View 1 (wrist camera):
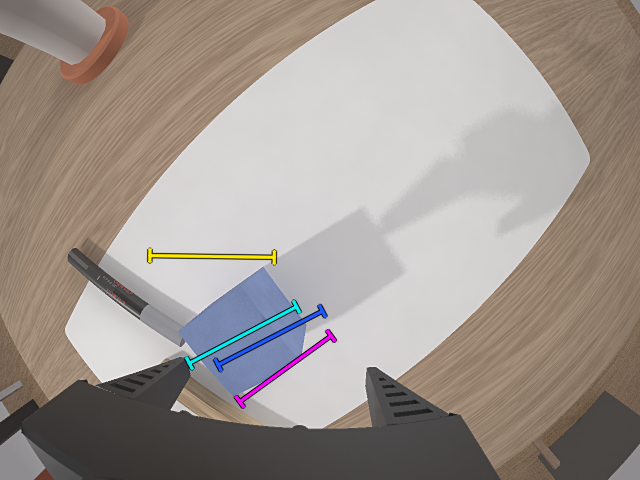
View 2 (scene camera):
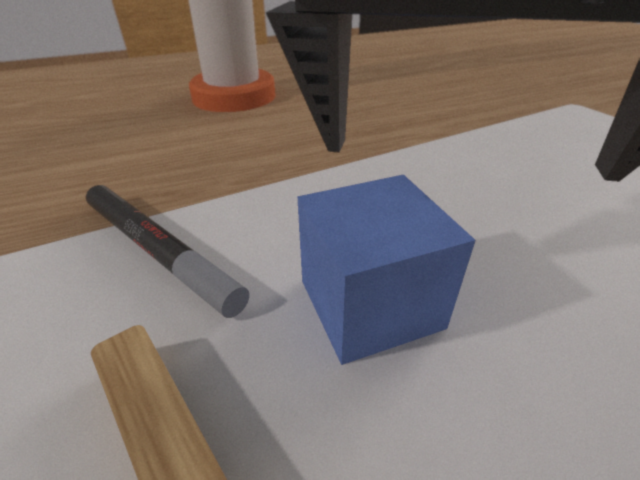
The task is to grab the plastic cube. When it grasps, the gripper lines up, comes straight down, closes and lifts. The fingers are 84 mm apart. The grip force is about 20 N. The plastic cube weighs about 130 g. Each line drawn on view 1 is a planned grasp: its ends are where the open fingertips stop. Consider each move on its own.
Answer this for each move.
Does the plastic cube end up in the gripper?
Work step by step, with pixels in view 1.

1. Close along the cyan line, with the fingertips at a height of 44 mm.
Open fingertips: (189, 363) and (296, 306)
Way in: clear.
The fingers overlap it by 8 mm from their tips.
Width at the pads: 52 mm
Once gripped, the pads press on it head-on.
Weight: about 130 g
Center of mass: (247, 329), 2 mm horizontally from the middle of where it's gripped
The pads can hold that.
Answer: Yes

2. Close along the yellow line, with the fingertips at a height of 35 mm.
Open fingertips: (149, 255) and (274, 257)
Way in: clear.
Between the pads: nothing. They close 7 mm to the side of it.
Answer: No

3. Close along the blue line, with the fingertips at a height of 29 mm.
Open fingertips: (218, 364) and (322, 311)
Way in: clear.
The fingers overlap it by 24 mm from their tips.
Width at the pads: 52 mm
Once gripped, the pads press on it about 5° from head-on.
Weight: about 130 g
Center of mass: (247, 329), 12 mm horizontally from the middle of where it's gripped
The pads can hold that.
Answer: Yes
